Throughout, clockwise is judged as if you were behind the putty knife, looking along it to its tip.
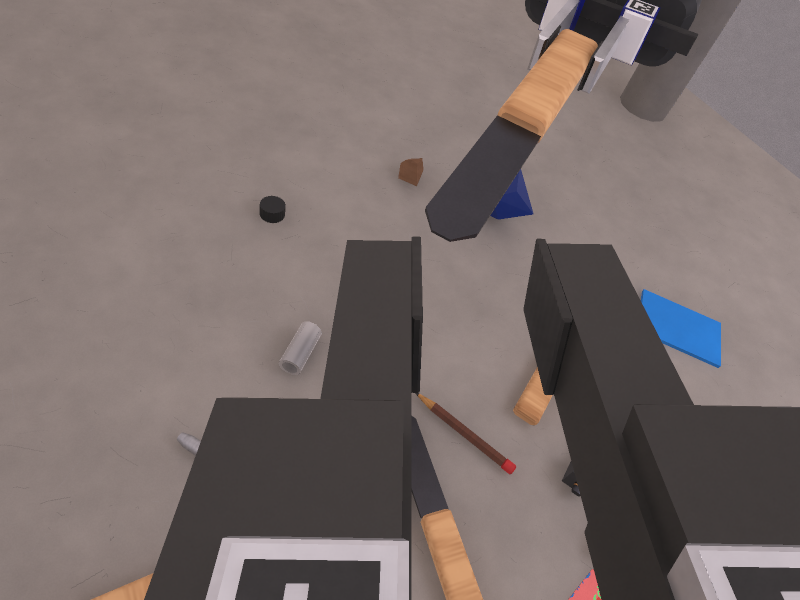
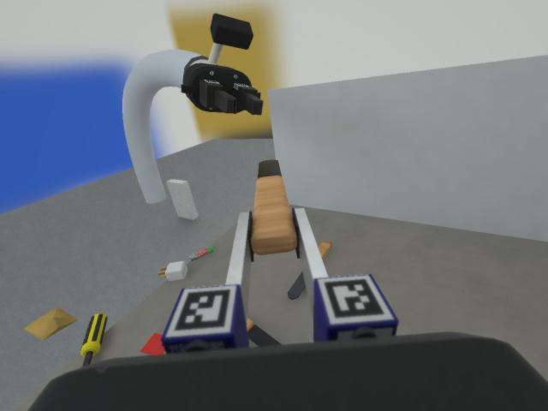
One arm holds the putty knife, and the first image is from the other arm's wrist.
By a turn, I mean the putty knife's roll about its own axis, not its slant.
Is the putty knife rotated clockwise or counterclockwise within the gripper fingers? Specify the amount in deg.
3° counterclockwise
